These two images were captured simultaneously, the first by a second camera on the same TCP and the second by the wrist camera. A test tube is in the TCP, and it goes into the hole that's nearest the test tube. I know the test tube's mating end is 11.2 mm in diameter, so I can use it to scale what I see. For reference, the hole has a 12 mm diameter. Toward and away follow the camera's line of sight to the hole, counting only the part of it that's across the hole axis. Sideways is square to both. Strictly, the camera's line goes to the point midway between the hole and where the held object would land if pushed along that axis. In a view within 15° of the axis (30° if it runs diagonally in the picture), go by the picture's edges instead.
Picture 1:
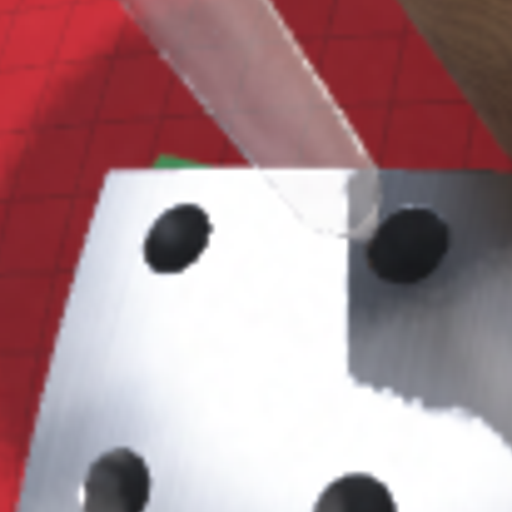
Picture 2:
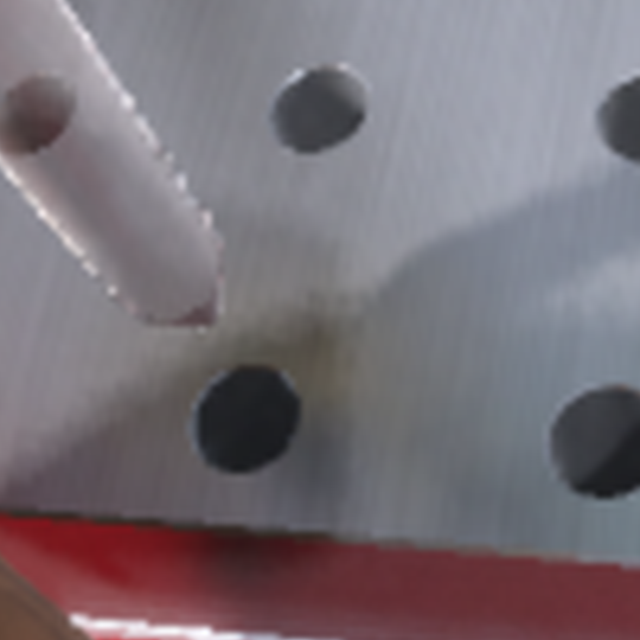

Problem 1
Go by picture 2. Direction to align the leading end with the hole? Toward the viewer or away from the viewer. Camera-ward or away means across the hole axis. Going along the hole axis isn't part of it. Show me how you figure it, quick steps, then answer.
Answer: Picture 2: leading end at (206, 315), hole at (244, 418)
Picture 1: leading end at (366, 231), hole at (407, 244)
Let g be the gap along the axis, d the offset away from picture 2's camera, and s the offset to the right in picture 2
s ≈ 3.6 mm
In picture 2 it looks 10.2 mm out along the axis: 0.5 g + 0.86 d - 0.02 s = 10.2
In picture 1 it looks 4.5 mm out along the axis: 0.54 g - 0.84 d - 0.07 s = 4.5
Solving: g = 14.4 mm, d = 3.6 mm
=> toward
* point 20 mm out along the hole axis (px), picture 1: (358, 173)
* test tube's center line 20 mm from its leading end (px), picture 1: (306, 151)
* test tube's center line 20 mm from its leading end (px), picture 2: (128, 215)
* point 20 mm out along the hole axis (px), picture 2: (175, 338)
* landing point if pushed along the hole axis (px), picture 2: (252, 373)
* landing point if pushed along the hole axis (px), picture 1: (401, 277)
